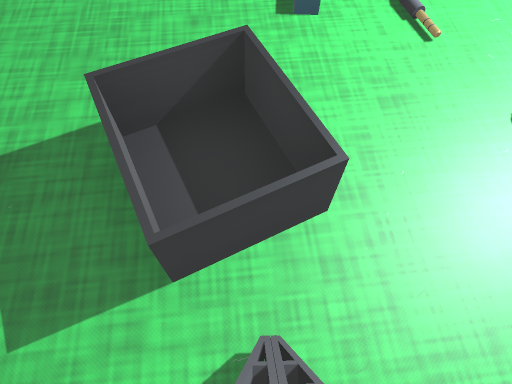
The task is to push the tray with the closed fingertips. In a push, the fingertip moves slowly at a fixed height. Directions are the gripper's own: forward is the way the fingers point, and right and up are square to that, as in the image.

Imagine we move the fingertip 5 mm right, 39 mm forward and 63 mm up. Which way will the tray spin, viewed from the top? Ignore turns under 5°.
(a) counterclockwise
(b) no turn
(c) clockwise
a

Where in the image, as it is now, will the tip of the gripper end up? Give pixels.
(273, 203)

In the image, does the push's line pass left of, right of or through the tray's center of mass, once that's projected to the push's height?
Right of it
